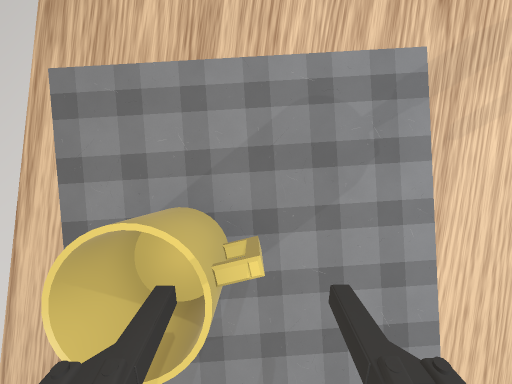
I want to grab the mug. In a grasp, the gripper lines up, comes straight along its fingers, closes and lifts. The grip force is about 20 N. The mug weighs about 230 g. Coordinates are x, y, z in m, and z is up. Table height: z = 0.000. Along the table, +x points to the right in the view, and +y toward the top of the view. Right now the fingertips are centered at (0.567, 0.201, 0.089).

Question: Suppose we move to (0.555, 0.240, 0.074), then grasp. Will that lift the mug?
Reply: No.
